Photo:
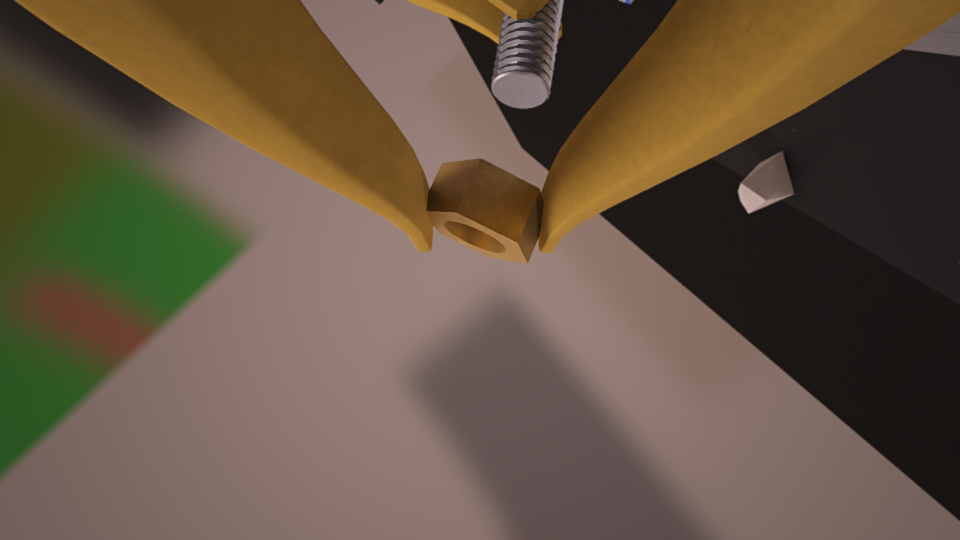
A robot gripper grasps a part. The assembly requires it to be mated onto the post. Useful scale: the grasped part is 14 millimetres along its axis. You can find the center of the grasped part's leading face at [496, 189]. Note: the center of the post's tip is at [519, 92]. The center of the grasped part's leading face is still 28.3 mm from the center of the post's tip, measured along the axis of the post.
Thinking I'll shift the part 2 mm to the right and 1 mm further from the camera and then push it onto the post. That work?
No. Swing the part's rear end 14° to the right, pivoting on its leading end. Then make that move, and guide it straight on.
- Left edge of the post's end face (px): [492, 88]
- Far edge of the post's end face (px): [517, 107]
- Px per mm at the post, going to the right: 3.8
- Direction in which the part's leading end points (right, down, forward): [0.40, -0.90, 0.17]
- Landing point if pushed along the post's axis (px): [513, 88]
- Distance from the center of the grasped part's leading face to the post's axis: 2 mm
